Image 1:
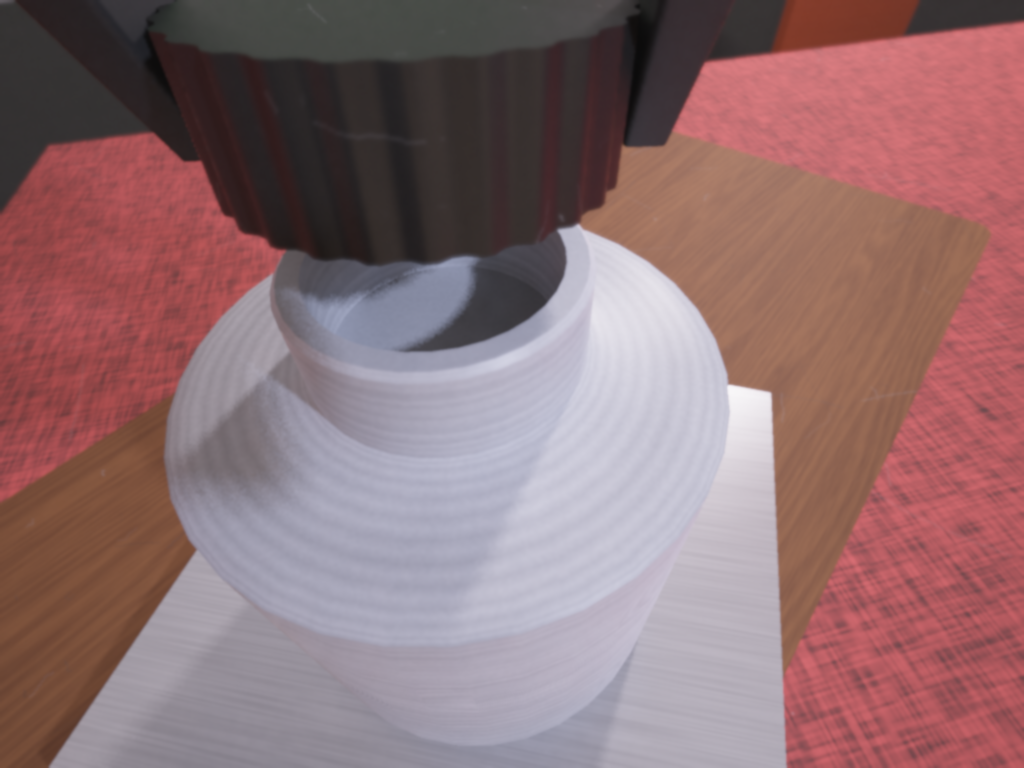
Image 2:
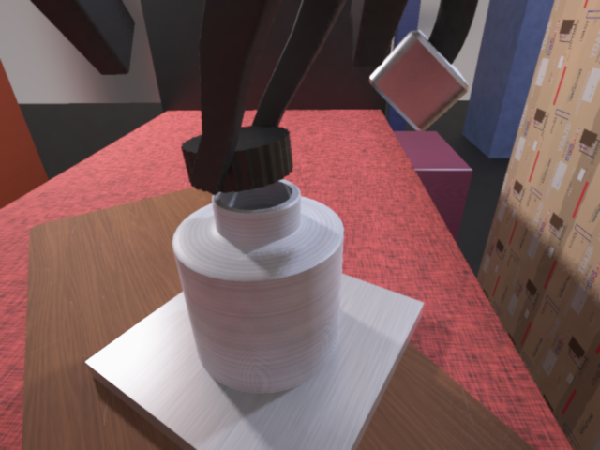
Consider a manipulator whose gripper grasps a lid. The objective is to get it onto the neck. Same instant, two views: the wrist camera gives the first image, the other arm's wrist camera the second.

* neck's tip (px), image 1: [434, 257]
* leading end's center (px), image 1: [423, 161]
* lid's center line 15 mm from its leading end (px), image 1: [409, 37]
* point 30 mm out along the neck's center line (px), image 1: [394, 20]
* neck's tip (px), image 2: [256, 193]
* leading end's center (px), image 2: [242, 173]
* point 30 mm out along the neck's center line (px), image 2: [251, 138]
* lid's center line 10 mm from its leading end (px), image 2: [239, 154]
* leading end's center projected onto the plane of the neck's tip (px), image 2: [244, 192]
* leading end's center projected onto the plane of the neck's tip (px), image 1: [434, 230]
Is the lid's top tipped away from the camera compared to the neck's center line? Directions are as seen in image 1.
yes
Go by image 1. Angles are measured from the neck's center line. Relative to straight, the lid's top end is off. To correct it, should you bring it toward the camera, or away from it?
toward
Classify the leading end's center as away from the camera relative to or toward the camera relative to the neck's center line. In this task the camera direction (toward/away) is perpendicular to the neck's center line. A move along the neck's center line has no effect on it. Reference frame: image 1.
away
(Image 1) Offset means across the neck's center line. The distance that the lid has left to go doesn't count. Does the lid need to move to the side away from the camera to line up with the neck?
No
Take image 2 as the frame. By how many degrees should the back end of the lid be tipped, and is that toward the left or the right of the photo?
3.8°, toward the right.
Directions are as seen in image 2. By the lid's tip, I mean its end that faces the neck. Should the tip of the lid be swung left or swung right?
It should be swung left.
